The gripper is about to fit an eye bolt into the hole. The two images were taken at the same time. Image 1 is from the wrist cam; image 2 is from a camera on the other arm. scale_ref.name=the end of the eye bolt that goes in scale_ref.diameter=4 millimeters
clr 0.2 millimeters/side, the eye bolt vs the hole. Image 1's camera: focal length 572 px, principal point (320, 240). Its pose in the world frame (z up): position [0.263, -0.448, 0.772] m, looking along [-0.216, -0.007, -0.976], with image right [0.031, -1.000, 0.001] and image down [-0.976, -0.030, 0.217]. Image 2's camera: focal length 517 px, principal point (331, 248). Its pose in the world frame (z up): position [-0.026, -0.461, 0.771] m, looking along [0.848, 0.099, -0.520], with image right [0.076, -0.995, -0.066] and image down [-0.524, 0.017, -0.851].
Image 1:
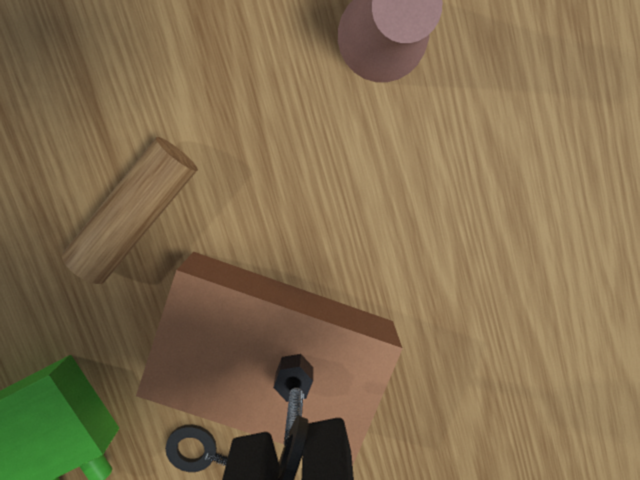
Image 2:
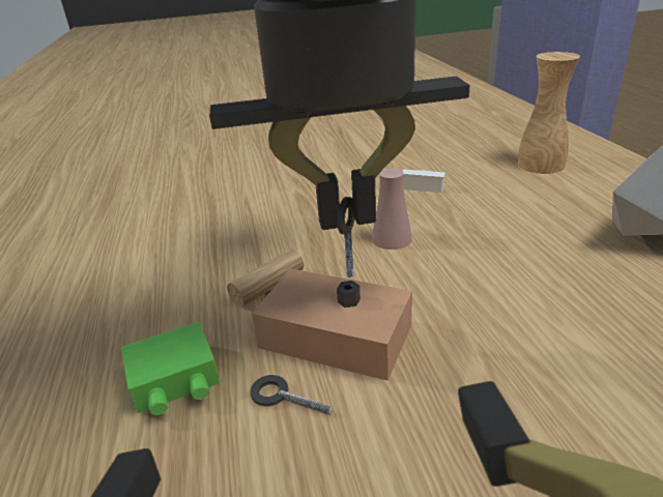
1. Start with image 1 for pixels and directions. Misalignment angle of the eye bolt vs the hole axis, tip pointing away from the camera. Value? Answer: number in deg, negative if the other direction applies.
+3
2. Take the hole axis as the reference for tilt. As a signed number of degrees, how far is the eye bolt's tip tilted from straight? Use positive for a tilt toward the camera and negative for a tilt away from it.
-3°
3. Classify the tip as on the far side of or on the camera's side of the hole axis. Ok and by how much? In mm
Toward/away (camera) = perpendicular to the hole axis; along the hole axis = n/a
Camera's side, 0.4 mm
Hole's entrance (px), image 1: (293, 384)
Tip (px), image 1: (296, 394)
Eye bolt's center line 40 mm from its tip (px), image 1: (288, 475)
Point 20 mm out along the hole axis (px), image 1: (289, 420)
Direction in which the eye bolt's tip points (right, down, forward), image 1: [0.00, -0.16, 0.99]
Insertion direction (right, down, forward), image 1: [0.00, -0.22, 0.98]
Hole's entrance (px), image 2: (348, 286)
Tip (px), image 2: (349, 275)
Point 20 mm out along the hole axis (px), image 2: (346, 253)
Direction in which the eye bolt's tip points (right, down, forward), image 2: [0.06, 0.88, 0.47]
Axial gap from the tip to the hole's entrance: 6.5 mm
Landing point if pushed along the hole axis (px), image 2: (350, 286)
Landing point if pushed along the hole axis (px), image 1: (297, 383)
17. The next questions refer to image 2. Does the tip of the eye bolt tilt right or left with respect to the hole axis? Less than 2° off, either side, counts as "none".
none
